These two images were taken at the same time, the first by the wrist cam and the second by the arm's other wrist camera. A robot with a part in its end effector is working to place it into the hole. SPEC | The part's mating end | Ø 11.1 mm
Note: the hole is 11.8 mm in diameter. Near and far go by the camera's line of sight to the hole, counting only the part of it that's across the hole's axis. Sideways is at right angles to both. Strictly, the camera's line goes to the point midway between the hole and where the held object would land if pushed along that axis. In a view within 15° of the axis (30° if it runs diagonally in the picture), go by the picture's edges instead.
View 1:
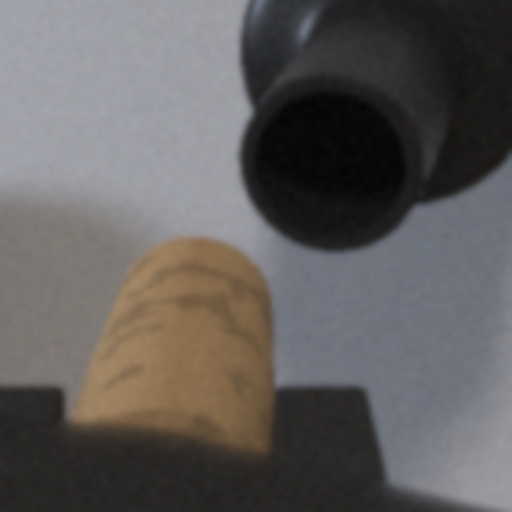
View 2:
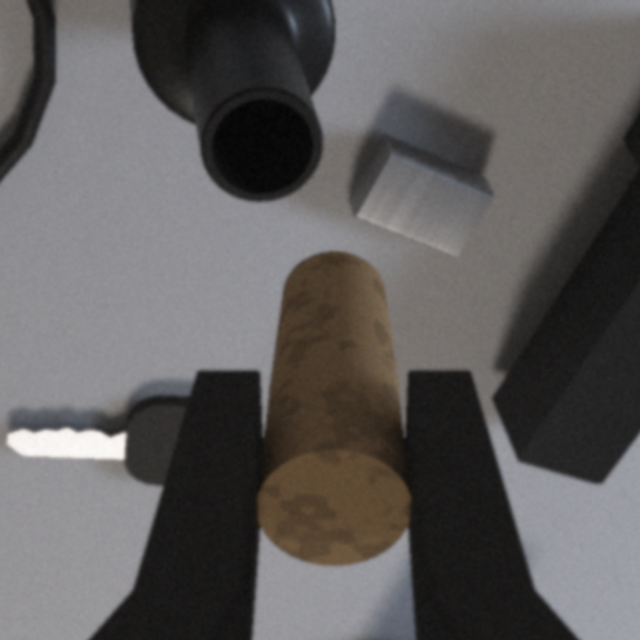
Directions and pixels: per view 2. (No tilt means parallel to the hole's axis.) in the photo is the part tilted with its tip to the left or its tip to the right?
right

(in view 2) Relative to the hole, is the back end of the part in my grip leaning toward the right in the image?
No

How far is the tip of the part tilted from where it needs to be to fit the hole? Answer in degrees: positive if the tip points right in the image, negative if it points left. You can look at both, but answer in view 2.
+8°

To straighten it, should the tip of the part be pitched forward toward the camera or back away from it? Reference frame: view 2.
The tip should be pitched forward toward the camera.

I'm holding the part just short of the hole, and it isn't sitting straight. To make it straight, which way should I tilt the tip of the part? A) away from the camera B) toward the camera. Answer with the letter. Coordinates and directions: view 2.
B

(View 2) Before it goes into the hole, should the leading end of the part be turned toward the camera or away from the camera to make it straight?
toward

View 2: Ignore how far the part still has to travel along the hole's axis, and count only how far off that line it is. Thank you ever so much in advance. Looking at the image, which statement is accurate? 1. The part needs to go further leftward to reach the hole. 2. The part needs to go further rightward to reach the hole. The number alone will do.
1

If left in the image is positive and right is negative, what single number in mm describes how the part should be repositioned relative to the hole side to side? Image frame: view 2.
+3.2 mm

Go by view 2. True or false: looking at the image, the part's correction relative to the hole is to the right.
False
